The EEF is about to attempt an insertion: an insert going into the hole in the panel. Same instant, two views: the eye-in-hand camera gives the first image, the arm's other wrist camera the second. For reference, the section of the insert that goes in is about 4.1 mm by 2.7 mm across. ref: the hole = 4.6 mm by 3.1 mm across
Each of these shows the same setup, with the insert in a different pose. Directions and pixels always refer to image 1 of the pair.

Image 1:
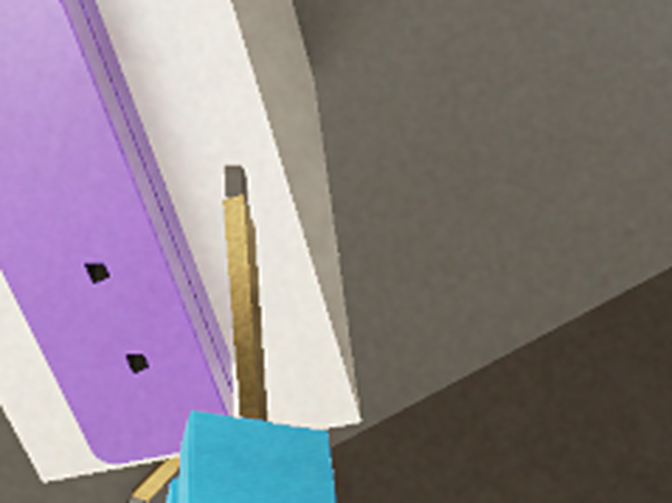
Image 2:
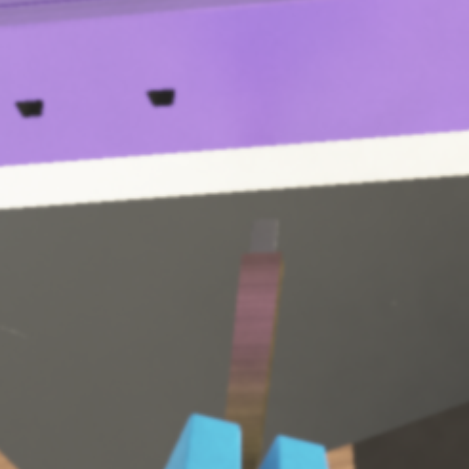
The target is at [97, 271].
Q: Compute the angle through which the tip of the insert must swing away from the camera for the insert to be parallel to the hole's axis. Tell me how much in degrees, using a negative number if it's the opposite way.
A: 3

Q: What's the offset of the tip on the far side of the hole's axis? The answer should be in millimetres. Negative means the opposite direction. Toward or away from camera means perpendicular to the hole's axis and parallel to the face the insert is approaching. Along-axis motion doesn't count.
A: -21

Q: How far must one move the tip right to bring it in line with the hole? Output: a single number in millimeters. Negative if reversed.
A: -20

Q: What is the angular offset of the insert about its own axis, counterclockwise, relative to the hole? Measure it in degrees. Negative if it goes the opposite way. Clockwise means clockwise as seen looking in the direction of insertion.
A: 1

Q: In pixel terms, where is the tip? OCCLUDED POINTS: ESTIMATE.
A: [236, 172]

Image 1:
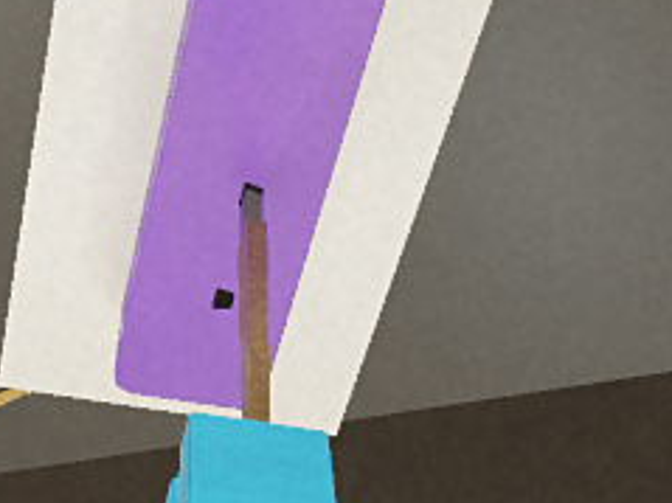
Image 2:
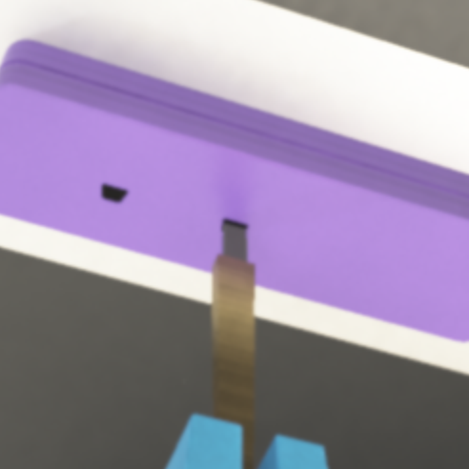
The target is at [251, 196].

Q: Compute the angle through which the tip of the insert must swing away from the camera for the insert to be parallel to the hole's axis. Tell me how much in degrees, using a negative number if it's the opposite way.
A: 0

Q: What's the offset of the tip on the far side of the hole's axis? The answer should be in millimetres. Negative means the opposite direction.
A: 0

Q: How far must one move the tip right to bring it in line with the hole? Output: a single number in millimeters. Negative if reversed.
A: 0

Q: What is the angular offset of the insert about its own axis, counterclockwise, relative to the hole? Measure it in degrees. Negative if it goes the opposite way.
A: 0

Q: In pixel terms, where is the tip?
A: [251, 200]

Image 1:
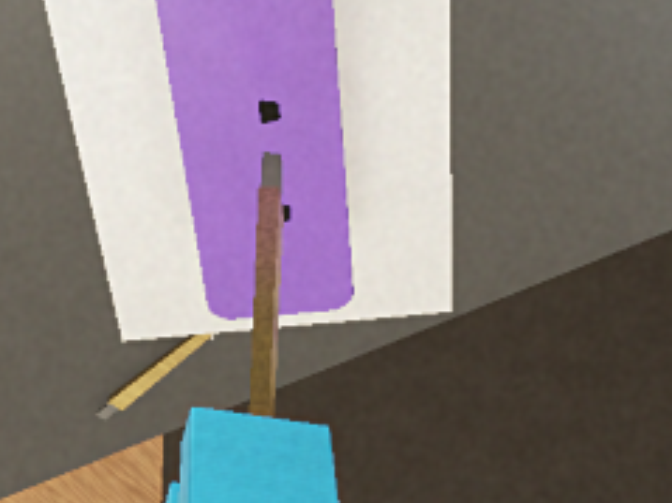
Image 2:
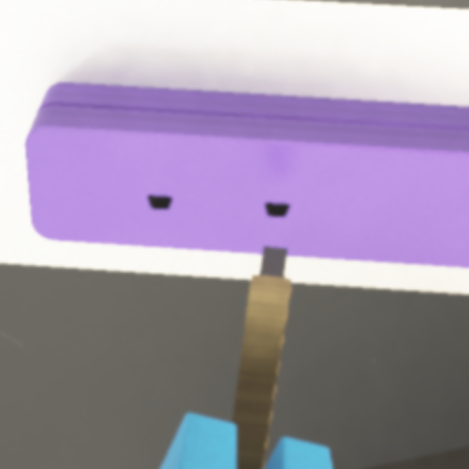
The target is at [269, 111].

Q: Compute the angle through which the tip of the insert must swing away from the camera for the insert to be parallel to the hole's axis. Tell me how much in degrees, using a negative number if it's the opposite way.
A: 4

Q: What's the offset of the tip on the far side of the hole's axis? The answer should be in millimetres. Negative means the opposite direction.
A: 0

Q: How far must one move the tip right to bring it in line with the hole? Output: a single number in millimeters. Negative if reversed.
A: 0

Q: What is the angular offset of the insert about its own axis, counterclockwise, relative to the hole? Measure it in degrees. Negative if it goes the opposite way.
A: 0

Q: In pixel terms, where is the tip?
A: [272, 161]

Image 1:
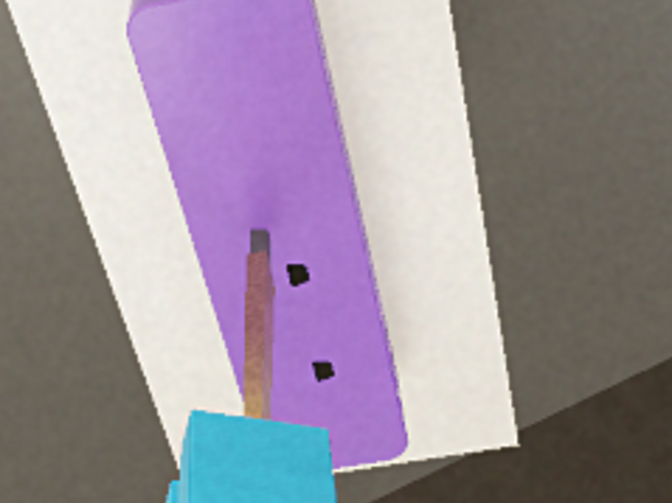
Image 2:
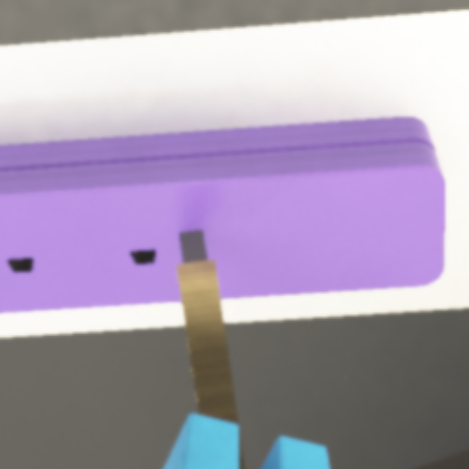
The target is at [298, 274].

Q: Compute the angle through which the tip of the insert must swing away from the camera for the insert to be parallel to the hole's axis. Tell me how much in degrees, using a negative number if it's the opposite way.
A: -7

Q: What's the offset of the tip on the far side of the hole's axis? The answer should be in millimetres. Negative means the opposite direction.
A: -8

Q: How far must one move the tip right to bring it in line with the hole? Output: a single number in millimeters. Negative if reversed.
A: 5

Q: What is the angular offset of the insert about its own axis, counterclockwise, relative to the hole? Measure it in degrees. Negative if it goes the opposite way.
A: -1

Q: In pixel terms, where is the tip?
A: [261, 238]

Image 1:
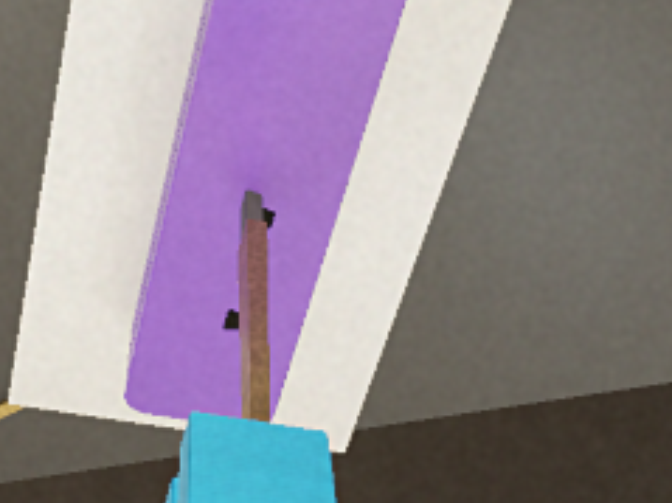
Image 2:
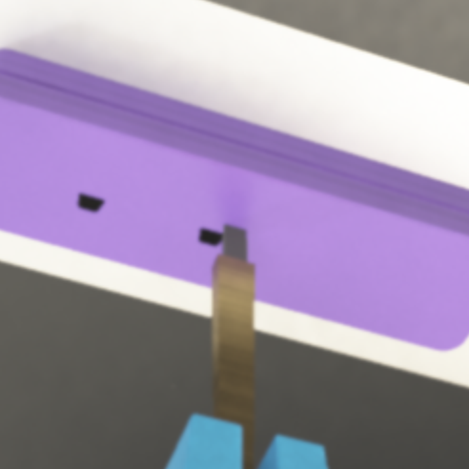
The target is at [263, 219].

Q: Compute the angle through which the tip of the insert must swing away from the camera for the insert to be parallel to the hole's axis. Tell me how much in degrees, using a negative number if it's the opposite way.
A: 0

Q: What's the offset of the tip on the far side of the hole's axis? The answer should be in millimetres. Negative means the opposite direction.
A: -4

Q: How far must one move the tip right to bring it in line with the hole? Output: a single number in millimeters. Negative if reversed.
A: 2

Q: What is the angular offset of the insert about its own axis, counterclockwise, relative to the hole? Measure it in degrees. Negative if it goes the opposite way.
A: 0

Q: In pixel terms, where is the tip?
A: [251, 200]
